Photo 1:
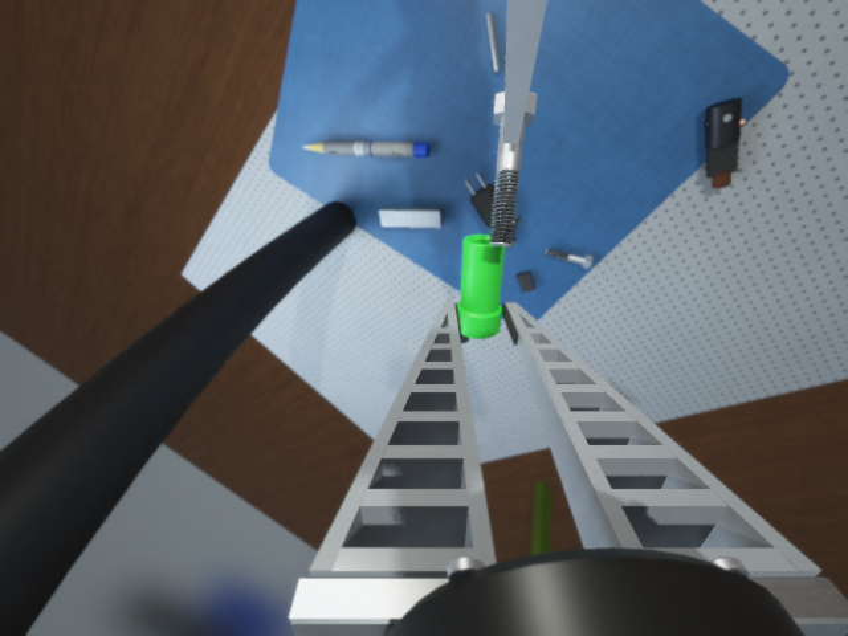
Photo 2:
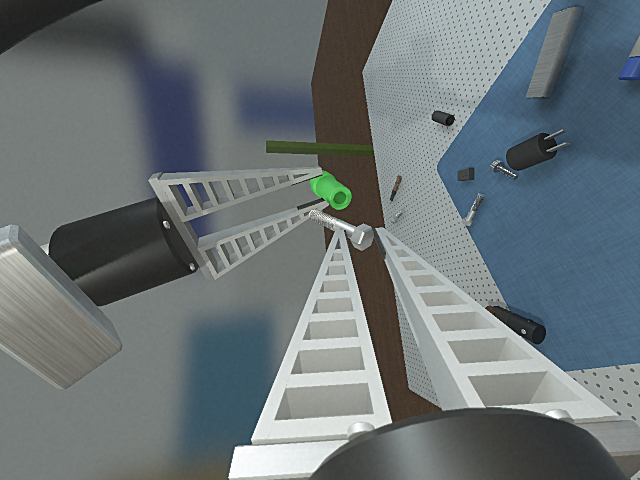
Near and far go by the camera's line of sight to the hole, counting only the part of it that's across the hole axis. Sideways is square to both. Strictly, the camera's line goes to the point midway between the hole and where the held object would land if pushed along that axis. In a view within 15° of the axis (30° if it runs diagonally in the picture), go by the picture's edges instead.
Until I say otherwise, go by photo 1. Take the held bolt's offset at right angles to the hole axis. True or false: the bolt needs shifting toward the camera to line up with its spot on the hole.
False

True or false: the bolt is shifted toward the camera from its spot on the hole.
True

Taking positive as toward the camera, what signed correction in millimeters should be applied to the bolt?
-23 mm

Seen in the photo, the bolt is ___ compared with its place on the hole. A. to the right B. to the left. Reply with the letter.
A

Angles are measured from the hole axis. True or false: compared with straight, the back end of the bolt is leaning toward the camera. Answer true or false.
false
